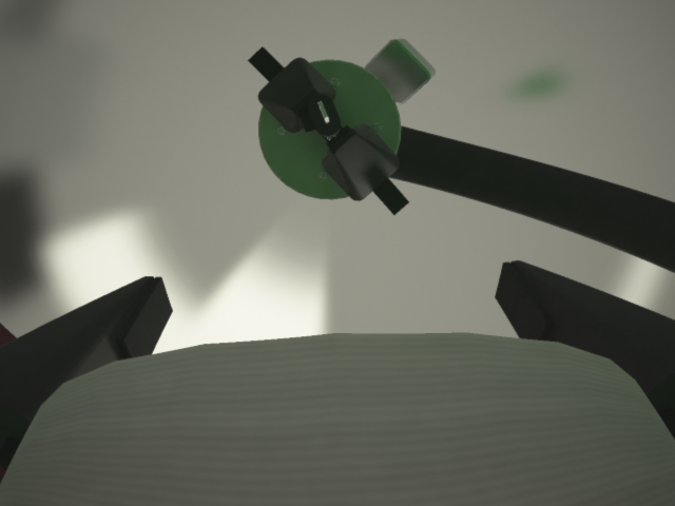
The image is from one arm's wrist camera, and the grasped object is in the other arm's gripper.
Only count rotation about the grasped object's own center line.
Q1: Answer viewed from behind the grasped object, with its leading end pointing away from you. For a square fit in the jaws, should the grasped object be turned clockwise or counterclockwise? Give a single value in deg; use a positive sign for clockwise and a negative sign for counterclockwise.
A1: 21
